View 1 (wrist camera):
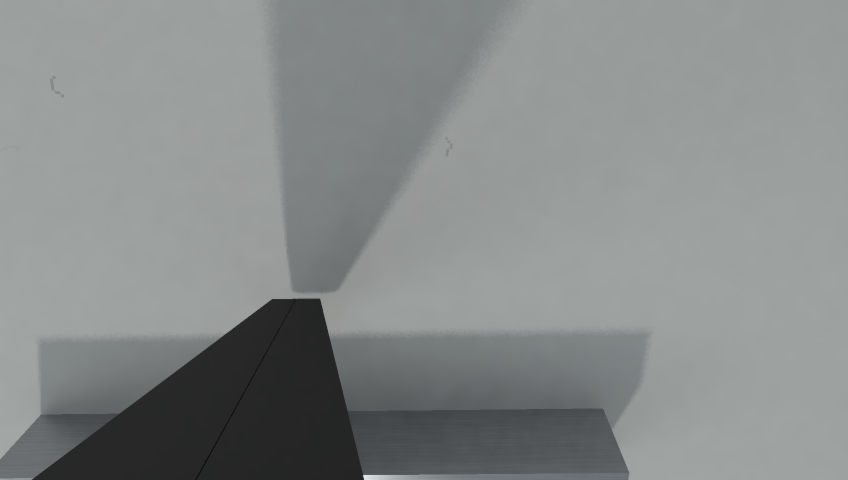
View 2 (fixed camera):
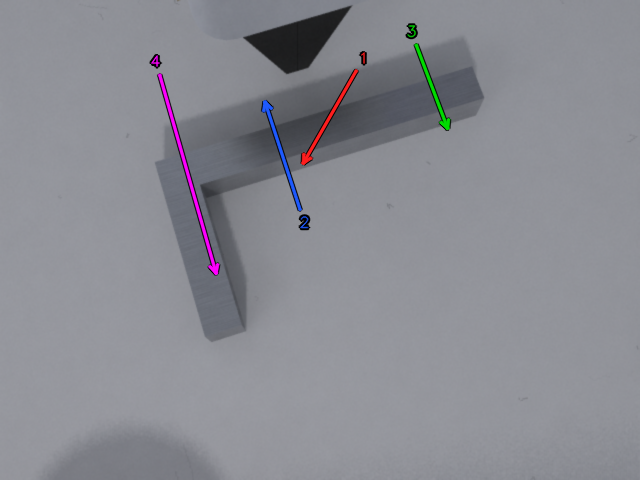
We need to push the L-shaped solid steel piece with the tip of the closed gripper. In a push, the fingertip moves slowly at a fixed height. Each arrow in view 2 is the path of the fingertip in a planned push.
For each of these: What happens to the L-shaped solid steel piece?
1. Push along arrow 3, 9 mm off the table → It slides, and turns clockwise by about 15° (seen from above).
